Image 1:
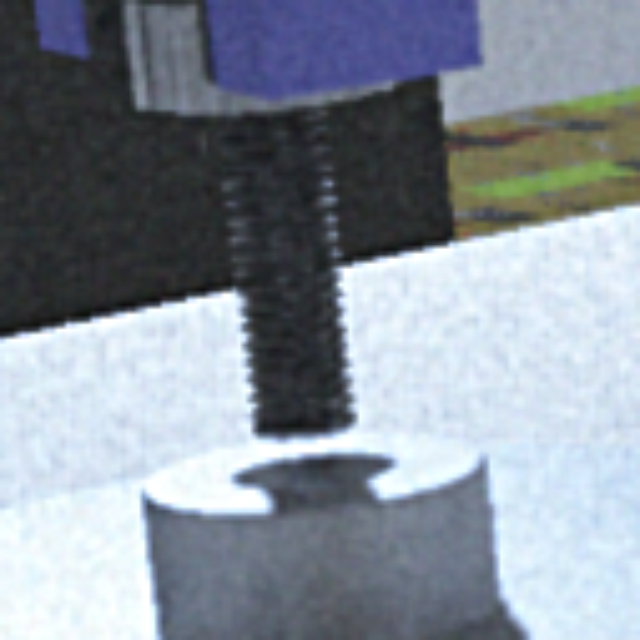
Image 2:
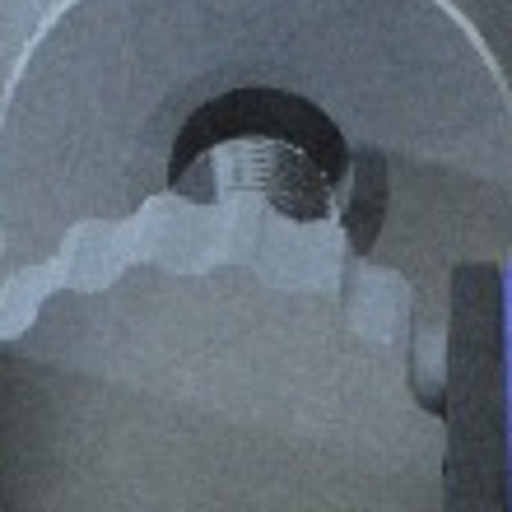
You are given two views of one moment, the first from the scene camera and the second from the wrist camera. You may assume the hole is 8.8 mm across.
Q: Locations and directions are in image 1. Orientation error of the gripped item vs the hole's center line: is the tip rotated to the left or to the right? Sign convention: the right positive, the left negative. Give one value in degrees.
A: -0.1
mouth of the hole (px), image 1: (313, 471)
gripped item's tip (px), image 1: (304, 430)
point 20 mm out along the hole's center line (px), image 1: (284, 197)
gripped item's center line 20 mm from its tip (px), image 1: (275, 155)
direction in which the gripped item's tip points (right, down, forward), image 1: [0.07, 0.95, 0.30]
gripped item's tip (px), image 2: (253, 216)
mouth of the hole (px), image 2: (258, 186)
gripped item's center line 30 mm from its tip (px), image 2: (197, 490)
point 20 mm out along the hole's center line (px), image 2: (224, 346)
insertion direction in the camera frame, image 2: [-0.01, -0.22, 0.98]
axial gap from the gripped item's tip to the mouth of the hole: 3 mm
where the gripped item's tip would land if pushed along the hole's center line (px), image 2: (258, 194)
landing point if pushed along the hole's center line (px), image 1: (309, 472)
